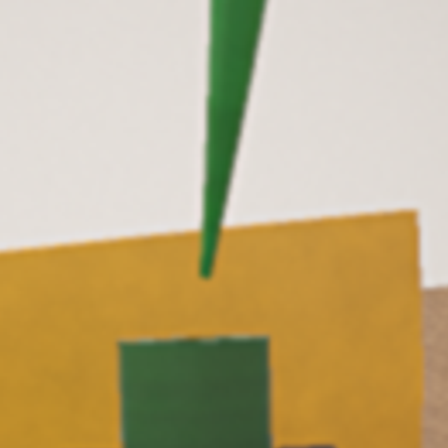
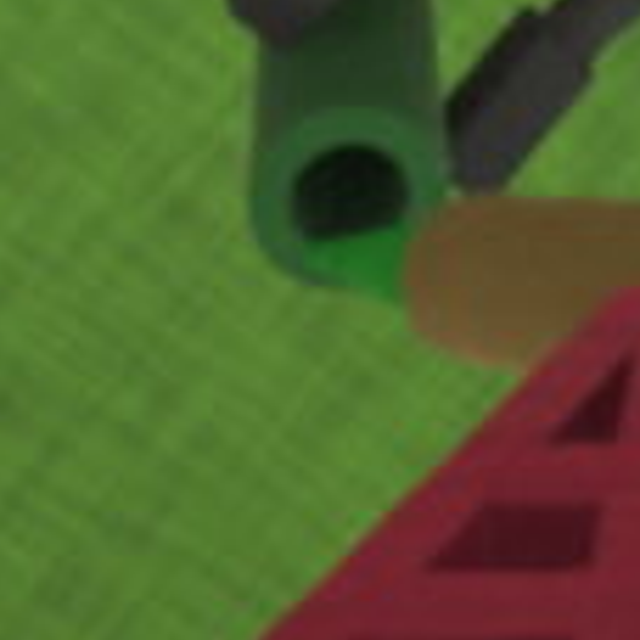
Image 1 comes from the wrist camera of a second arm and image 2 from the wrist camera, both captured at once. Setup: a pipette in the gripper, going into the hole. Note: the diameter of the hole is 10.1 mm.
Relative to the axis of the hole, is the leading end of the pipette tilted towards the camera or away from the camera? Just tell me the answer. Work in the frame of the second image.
Away

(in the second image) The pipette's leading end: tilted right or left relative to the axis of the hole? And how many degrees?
Left, 13°

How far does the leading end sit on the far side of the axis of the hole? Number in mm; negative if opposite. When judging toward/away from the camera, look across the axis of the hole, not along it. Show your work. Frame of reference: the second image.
The second image: leading end at (315, 254), hole at (349, 198)
The first image: leading end at (205, 276), hole at (193, 338)
Let g be the gap along the axis, d the offset away from the second image's camera, and s the offset to the right in the second image
s ≈ -2.8 mm
In the second image it looks 4.0 mm out along the axis: 0.5 g + 0.86 d + 0.01 s = 4.0
In the first image it looks 6.9 mm out along the axis: 1.0 g + 0.02 d - 0.02 s = 6.9
Solving: g = 6.8 mm, d = 0.7 mm
=> 0.7
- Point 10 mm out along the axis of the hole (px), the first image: (189, 247)
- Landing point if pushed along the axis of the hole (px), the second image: (315, 209)
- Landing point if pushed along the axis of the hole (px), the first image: (207, 337)

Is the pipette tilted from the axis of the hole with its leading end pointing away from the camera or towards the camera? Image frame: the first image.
Away

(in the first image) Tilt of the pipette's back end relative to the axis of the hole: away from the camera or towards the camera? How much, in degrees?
Towards, 30°
